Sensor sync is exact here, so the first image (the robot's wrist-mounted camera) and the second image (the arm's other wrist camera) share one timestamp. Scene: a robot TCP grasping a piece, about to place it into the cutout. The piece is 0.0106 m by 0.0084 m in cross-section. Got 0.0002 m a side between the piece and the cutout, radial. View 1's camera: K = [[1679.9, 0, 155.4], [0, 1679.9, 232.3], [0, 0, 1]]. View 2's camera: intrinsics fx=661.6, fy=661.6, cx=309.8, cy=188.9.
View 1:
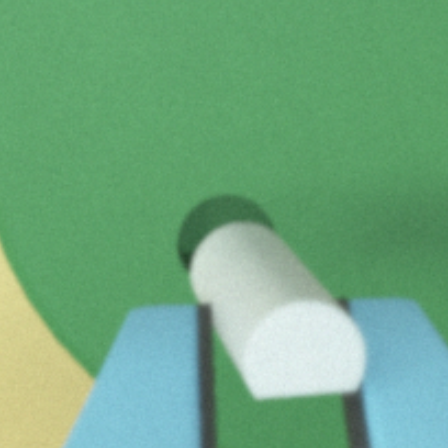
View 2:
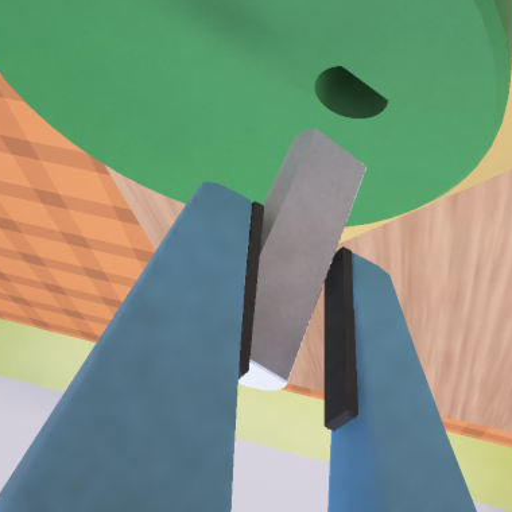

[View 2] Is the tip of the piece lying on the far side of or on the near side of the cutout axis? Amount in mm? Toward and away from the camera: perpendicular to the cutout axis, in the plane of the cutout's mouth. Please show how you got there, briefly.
View 2: tip at [329, 155], cutout at [351, 93]
View 1: tip at [241, 271], cutout at [226, 243]
Let g be the gap along the axis, d the offset away from view 2's camera, and s the offset to the right in view 2
s ≈ -0.5 mm
In view 2 it looks 8.8 mm out along the axis: 0.75 g + 0.66 d = 8.8
In view 1 it looks 3.2 mm out along the axis: 0.24 g - 0.95 d + 0.21 s = 3.2
Solving: g = 12.1 mm, d = -0.4 mm
Final answer: Near side, 0.4 mm
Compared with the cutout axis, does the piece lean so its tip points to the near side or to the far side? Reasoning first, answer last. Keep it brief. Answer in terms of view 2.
If it were straight, the piece would be seen about 54° from end-on
It's seen about 52° from end-on
Its tail end leans 54 - 52 = 2° to the near side, so its tip points to the far side
Final answer: Far side
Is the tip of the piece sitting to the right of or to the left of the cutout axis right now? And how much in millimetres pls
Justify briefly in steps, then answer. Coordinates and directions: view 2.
Tip at [329, 155], cutout at [351, 93]
Gap along the axis ≈ 12.2 mm
Pushed straight in, it lands at [348, 90]
Its miss has a component of 3.7 px left
Scale that way ≈ 6.84 px/mm
Offset = 3.7 / 6.84 = 0.5 mm
Final answer: Left, 0.5 mm
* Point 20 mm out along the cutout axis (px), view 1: [240, 289]
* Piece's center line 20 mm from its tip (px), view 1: [279, 324]
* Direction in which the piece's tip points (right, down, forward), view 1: [-0.13, -0.22, 0.97]
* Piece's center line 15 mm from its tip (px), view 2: [292, 243]
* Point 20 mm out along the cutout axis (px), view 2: [319, 205]
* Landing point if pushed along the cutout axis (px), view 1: [233, 245]
